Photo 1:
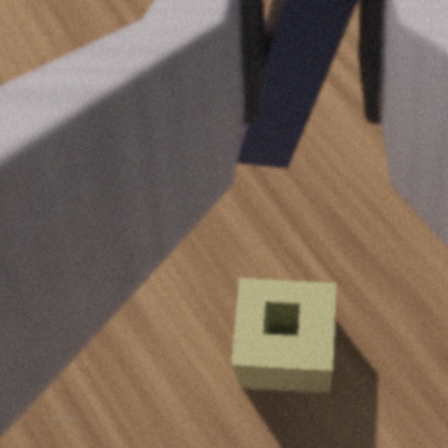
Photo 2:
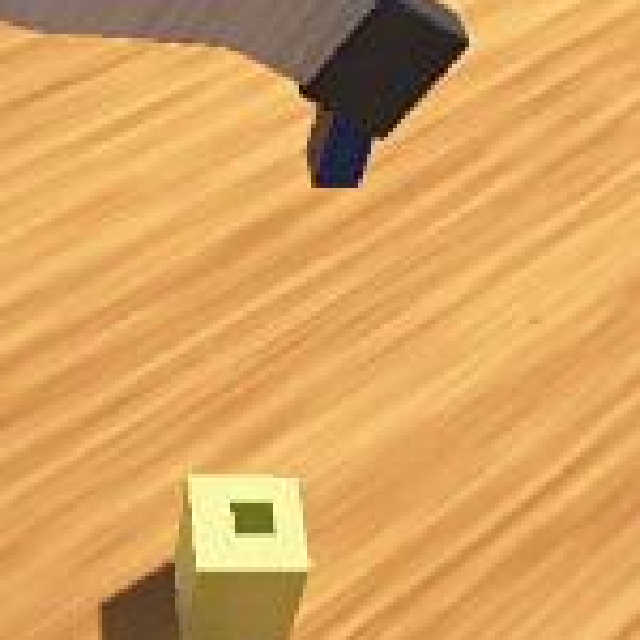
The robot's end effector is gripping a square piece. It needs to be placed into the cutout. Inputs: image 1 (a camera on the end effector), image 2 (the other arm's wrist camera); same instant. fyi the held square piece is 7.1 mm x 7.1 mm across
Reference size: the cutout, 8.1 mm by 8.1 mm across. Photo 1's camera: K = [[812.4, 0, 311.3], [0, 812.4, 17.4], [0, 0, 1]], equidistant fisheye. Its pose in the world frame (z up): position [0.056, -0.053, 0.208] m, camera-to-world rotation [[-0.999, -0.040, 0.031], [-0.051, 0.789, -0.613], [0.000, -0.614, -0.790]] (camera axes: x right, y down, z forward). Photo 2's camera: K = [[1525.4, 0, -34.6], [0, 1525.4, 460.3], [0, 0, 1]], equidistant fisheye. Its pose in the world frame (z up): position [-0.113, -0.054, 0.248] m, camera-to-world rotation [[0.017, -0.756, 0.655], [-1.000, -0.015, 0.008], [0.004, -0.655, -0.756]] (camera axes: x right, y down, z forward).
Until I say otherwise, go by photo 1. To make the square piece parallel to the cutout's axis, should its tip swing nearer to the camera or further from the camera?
Nearer
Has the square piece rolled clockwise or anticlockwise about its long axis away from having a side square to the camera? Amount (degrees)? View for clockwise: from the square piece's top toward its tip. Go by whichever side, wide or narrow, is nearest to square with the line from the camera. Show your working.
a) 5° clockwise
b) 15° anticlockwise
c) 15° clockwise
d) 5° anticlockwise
Across its tip, its midline runs from (237, 140) to (288, 146)
Square to the camera, that would run from (238, 135) to (287, 151)
So it's rolled about 15° anticlockwise
Answer: b
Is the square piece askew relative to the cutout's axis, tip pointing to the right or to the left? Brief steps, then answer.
Tip at (263, 143)
30 mm back along its center line: (307, 14)
If it were straight, that would be at (249, 7)
The difference has a component of 56.7 px to the right
At about 9.28 px/mm, that's 56.7 / 9.28 = 6.1 mm
Its top leans asin(6.1 / 30) = 12° that way, so its tip points to the left
Answer: Left
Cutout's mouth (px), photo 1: (281, 318)
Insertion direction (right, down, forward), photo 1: [0.00, 0.61, 0.79]
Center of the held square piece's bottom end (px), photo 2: (331, 169)
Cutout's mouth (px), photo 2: (253, 518)
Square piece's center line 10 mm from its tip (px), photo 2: (344, 125)
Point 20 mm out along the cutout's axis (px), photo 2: (269, 448)
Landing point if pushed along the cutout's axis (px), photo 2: (254, 519)
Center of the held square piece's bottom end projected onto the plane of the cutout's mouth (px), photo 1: (282, 318)
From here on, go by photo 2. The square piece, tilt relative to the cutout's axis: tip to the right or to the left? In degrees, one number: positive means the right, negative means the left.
-3
